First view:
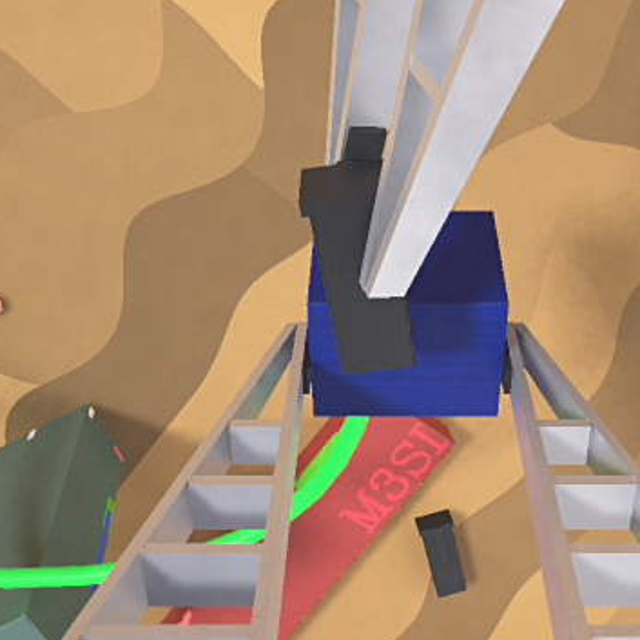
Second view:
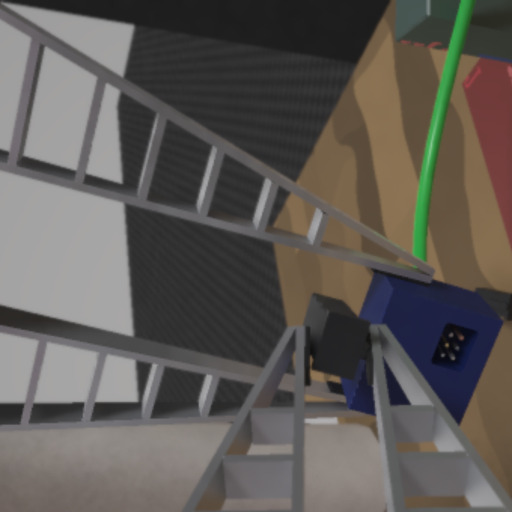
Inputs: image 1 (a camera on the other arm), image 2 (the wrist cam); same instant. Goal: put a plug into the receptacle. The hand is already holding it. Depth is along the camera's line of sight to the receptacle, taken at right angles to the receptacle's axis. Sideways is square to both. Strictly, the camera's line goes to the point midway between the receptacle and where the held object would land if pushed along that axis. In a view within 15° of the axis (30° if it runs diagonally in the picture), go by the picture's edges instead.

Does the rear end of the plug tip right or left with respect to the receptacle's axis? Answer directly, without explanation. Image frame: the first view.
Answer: left
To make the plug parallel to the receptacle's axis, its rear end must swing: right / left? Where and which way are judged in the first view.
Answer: right
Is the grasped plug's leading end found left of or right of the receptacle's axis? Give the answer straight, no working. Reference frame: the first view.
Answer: right
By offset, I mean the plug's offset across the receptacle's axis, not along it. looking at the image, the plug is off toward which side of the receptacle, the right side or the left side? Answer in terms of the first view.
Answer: the right side
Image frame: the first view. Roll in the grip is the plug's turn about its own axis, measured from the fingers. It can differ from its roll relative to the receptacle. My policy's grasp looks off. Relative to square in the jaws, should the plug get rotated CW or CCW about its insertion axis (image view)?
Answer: CCW
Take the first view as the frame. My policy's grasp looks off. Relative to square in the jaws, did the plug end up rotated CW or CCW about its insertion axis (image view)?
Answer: CW
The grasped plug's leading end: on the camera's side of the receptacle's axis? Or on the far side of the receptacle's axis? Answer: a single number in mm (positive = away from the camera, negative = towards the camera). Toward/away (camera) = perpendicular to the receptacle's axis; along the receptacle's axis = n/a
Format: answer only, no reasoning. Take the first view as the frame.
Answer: -30.1
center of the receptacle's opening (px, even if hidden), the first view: [367, 237]
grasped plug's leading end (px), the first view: [378, 354]
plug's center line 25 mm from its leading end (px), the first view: [349, 193]
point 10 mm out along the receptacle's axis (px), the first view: [367, 181]
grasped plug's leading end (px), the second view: [322, 318]
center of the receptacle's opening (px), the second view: [454, 347]
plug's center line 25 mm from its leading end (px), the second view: [339, 344]
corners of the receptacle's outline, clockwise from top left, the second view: [446, 321], [479, 331], [462, 372], [429, 363]
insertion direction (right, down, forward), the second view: [-0.06, -0.36, 0.93]
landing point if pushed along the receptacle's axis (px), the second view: [322, 317]
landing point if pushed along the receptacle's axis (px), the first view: [378, 358]
